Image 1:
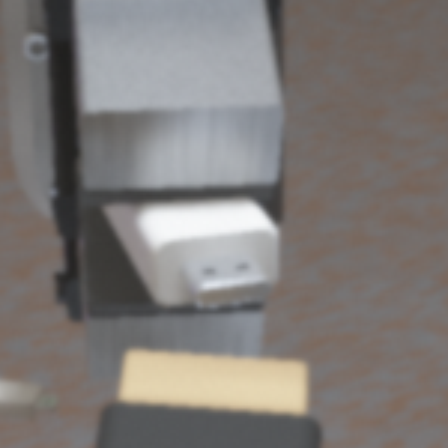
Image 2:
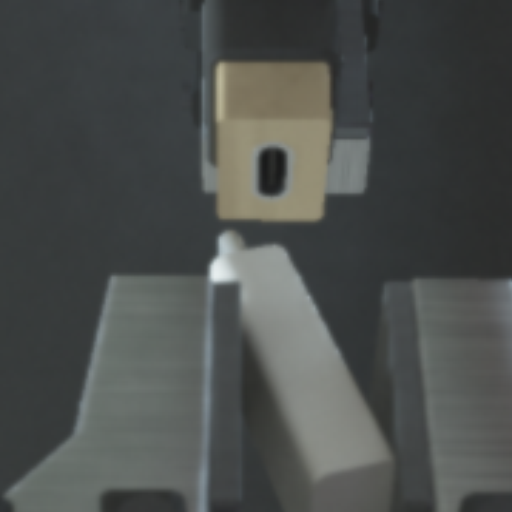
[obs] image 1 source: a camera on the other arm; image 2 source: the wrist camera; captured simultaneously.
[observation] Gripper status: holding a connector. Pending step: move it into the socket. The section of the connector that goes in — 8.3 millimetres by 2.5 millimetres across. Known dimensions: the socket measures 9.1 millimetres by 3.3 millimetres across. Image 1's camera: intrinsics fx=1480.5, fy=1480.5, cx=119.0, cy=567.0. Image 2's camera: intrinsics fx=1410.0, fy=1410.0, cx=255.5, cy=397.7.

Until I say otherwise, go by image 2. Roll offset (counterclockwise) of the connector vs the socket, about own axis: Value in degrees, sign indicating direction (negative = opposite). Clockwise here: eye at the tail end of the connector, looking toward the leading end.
-1

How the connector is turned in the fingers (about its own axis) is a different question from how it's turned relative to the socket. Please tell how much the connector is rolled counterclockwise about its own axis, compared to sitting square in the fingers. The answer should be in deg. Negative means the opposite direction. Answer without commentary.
1

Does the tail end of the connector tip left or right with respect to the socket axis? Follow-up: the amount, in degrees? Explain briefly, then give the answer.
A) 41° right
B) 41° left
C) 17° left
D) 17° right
Leading end at [229, 260]
30 mm back along its center line: [318, 446]
If it were straight, that would be at [228, 511]
The difference has a component of 88.7 px right
At about 10.36 px/mm, that's 88.7 / 10.36 = 8.6 mm
Its tail end leans asin(8.6 / 30) = 17° that way, so its leading end points left
So: D

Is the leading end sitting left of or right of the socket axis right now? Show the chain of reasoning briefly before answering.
Leading end at [229, 260], socket at [272, 172]
Gap along the axis ≈ 11.2 mm
Pushed straight in, it lands at [229, 178]
Its miss has a component of 42.6 px left
Scale that way ≈ 8.88 px/mm
Offset = 42.6 / 8.88 = 4.8 mm
So: left

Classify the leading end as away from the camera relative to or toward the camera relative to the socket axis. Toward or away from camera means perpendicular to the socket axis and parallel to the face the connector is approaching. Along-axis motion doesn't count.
away

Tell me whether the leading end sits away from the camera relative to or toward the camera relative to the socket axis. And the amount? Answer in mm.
away, 1.1 mm

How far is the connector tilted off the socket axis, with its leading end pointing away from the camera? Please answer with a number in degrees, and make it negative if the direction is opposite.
18

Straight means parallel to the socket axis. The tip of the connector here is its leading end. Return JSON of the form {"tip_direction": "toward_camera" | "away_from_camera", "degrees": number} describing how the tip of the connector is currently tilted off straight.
{"tip_direction": "away_from_camera", "degrees": 18}

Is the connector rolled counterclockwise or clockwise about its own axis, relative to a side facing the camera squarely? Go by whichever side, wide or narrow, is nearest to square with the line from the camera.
clockwise
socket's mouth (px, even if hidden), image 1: [213, 401]
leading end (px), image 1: [234, 293]
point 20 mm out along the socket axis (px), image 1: [224, 273]
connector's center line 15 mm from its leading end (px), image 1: [197, 239]
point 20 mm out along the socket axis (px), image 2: [274, 323]
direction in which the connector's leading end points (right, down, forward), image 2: [-0.29, -0.65, 0.70]
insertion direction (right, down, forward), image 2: [-0.01, -0.87, 0.49]
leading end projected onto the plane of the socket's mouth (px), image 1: [228, 367]

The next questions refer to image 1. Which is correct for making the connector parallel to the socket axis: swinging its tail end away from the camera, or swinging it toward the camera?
toward
